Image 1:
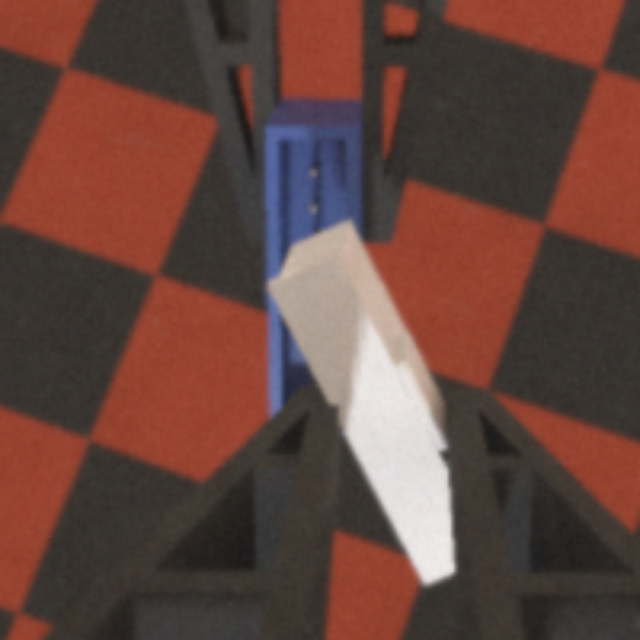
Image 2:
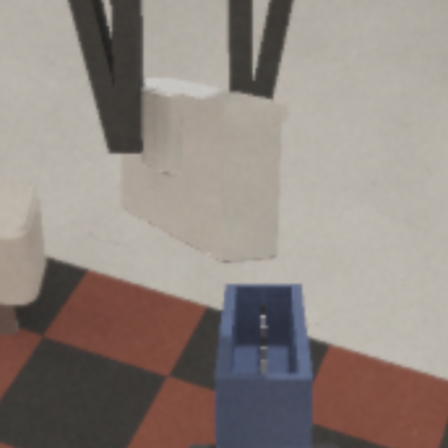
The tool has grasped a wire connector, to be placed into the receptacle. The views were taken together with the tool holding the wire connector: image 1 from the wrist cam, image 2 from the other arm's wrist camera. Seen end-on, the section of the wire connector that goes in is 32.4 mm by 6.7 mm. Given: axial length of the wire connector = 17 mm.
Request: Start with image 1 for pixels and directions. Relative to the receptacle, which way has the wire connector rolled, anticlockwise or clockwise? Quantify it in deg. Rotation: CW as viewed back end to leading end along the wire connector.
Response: Anticlockwise, 26°

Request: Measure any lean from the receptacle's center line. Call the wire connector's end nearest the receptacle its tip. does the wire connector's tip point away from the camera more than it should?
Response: no

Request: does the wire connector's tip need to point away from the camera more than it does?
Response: yes

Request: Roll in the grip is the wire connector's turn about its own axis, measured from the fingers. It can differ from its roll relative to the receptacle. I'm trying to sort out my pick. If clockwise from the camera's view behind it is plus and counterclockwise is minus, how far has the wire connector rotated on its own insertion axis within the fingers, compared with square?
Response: -26°

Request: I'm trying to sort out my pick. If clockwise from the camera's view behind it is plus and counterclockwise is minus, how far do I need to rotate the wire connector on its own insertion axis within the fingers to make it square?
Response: 26°

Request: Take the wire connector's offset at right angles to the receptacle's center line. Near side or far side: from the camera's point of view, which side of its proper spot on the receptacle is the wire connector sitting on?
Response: Far side

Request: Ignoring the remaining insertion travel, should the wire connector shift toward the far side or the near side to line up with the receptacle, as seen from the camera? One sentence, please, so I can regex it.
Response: It should shift toward the near side.
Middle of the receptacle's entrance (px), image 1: [313, 285]
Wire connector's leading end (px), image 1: [389, 364]
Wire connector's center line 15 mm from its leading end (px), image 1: [383, 417]
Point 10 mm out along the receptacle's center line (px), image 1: [307, 309]
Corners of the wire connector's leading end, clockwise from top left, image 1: [292, 245], [349, 218], [480, 478], [425, 501]
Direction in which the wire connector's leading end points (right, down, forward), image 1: [0.02, -0.29, 0.96]
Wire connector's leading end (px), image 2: [192, 232]
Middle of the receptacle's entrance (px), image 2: [263, 324]
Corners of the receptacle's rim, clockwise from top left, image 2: [235, 286], [291, 286], [298, 373], [228, 373]
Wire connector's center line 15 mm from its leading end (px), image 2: [193, 106]
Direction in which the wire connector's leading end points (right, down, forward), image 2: [-0.03, 0.95, 0.31]
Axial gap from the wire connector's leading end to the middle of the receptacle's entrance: 0.010 m
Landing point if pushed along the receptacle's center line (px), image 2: [194, 309]
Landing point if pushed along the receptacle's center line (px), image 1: [389, 337]

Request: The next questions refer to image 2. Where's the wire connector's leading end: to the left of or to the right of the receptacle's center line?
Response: Left

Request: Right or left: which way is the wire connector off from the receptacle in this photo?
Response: It's off to the left.
